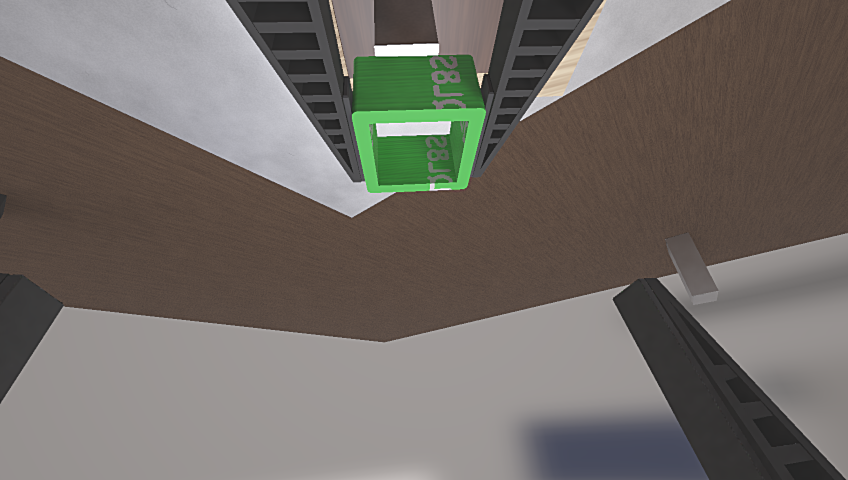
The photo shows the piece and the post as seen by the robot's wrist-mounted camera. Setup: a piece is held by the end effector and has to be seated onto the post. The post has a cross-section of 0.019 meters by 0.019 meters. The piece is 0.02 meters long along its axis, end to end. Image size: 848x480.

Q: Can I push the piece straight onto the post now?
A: Yes. It's lined up and straight, so push it straight on.
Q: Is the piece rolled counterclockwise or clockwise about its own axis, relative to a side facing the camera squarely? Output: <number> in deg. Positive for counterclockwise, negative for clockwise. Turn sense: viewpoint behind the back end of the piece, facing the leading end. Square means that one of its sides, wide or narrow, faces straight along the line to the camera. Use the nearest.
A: -5
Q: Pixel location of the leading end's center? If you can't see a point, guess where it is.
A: (413, 105)
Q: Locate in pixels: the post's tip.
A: (407, 74)
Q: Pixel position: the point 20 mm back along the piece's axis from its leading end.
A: (418, 156)
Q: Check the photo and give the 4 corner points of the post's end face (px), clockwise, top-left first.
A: (374, 46), (438, 43), (435, 98), (381, 100)
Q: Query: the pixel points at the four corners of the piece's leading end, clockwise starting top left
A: (352, 55), (474, 53), (458, 141), (368, 144)
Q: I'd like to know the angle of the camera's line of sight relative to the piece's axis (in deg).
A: 40°
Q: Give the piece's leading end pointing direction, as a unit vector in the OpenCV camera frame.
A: [-0.08, -0.89, 0.45]
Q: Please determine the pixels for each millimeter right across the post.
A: 3.1
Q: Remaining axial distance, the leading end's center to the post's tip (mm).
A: 14.4 mm
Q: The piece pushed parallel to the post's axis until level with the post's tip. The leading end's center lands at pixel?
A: (411, 74)
